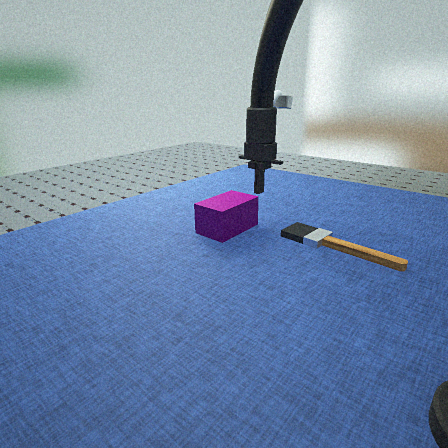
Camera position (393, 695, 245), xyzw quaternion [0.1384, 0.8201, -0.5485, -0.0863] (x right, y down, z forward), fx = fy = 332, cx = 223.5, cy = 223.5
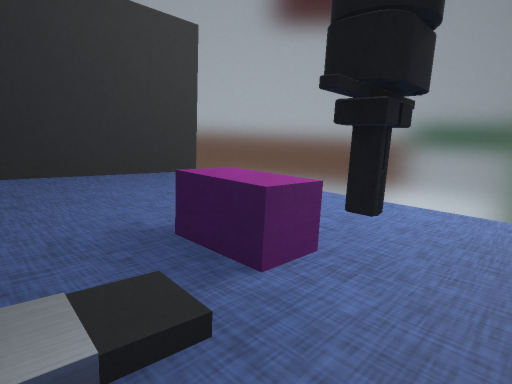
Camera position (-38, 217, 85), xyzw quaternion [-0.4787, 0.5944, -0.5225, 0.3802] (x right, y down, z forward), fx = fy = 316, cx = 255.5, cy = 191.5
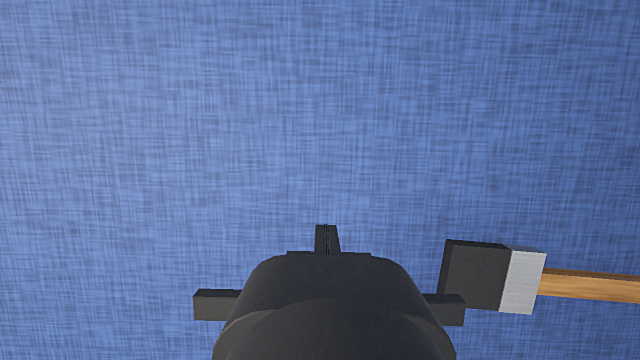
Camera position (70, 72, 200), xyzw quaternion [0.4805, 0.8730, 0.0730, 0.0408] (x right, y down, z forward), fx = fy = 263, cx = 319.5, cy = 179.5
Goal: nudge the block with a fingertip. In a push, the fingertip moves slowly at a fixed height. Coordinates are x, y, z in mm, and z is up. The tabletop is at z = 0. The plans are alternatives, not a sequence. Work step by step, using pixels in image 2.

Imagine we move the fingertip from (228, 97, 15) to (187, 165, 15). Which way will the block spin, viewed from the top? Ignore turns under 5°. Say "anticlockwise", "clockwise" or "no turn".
Center of mass: (244, 209)
Path: (304, 217) to (243, 232)
Looking along the push, its line passes 15 mm left of the center of mass.
Pushing on the left turns it clockwise.
Answer: clockwise

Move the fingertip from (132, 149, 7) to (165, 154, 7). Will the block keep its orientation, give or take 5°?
Center of mass: (244, 209)
Path: (287, 270) to (264, 252)
Looking along the push, its line passes 1 mm left of the center of mass.
That leaves almost no lever to turn it.
Answer: Yes

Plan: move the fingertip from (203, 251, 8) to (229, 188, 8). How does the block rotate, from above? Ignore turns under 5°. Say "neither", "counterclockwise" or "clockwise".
Center of mass: (244, 209)
Path: (124, 238) to (206, 226)
Looking along the push, its line passes 31 mm left of the center of mass.
Pushing on the left turns it clockwise.
Answer: clockwise

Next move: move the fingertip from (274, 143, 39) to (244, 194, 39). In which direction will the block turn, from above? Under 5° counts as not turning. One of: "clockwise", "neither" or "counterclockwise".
Center of mass: (244, 209)
Path: (246, 183) to (198, 188)
Looking along the push, its line passes 49 mm right of the center of mass.
Pushing on the right turns it counterclockwise.
Answer: counterclockwise

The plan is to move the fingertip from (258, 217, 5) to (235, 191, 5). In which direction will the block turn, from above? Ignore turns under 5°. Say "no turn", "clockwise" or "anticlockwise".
Center of mass: (244, 209)
Path: (171, 221) to (201, 227)
The line of the push goes through the center of mass.
That leaves almost no lever to turn it.
Answer: no turn

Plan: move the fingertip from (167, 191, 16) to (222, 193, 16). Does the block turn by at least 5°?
Center of mass: (244, 209)
Path: (211, 241) to (201, 220)
Looking along the push, its line passes 32 mm left of the center of mass.
Pushing on the left turns it clockwise.
Answer: Yes.

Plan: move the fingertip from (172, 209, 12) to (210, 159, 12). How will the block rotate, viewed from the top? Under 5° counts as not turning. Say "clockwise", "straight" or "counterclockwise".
Center of mass: (244, 209)
Path: (184, 245) to (244, 227)
Looking along the push, its line passes 1 mm left of the center of mass.
That leaves almost no lever to turn it.
Answer: straight
